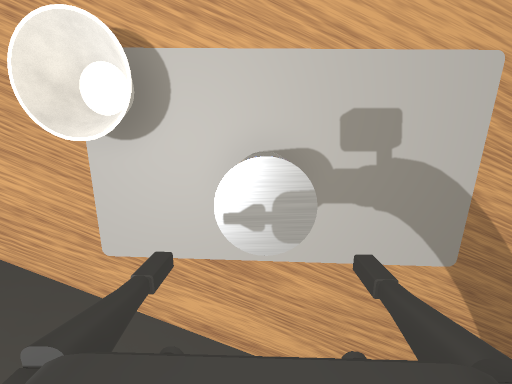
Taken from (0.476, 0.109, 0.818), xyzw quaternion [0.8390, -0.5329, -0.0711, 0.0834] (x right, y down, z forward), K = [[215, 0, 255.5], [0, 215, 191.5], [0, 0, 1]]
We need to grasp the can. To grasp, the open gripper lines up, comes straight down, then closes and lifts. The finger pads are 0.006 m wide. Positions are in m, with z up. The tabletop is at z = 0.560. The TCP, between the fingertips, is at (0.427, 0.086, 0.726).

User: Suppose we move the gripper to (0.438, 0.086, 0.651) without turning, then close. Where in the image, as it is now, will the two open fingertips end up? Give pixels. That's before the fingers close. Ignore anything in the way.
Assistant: (216, 200) and (321, 200)

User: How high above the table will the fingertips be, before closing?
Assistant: 0.091 m

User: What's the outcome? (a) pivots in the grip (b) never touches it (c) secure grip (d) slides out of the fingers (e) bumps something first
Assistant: c
